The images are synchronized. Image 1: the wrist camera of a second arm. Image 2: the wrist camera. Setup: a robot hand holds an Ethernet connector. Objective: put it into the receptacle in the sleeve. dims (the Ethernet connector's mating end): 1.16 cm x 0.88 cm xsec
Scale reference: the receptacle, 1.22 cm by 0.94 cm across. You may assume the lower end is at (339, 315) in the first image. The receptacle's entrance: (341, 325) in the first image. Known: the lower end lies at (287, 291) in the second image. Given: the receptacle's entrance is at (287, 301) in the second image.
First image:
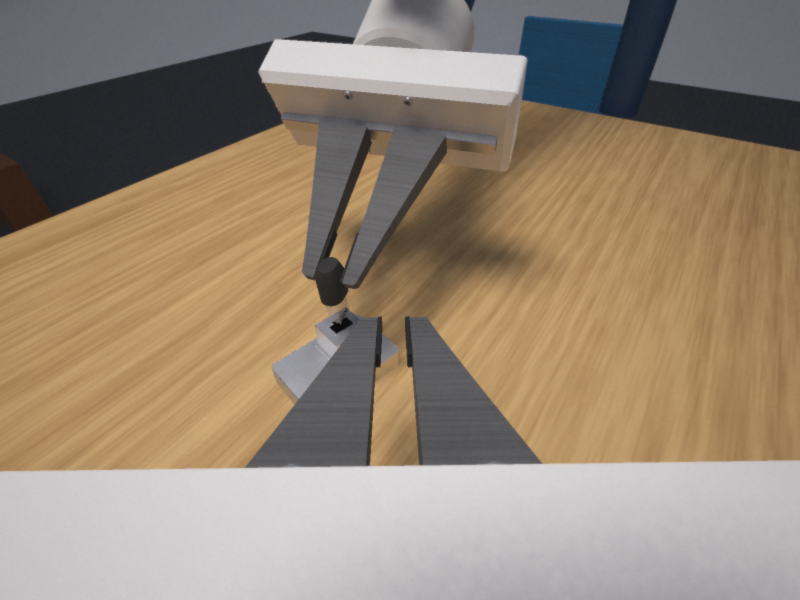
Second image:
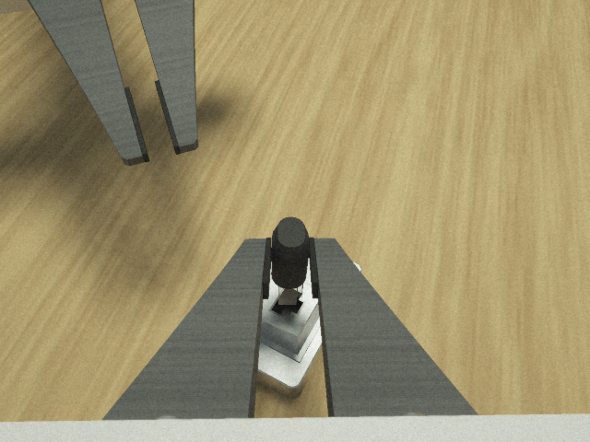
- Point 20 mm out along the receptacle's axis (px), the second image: (286, 274)
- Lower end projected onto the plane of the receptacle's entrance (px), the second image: (287, 301)

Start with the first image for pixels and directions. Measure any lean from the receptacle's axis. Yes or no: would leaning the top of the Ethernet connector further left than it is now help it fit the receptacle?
no

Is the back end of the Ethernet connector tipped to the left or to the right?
left
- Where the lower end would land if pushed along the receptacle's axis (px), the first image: (341, 325)
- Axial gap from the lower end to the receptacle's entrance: 8.0 mm
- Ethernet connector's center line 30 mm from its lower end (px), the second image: (290, 242)
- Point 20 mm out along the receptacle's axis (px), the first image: (337, 299)
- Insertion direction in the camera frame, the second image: [-0.01, 0.62, 0.79]
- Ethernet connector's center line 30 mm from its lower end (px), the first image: (329, 273)

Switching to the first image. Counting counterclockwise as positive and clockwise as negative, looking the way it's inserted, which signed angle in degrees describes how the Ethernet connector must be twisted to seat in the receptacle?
-29°

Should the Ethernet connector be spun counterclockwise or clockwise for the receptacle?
Clockwise
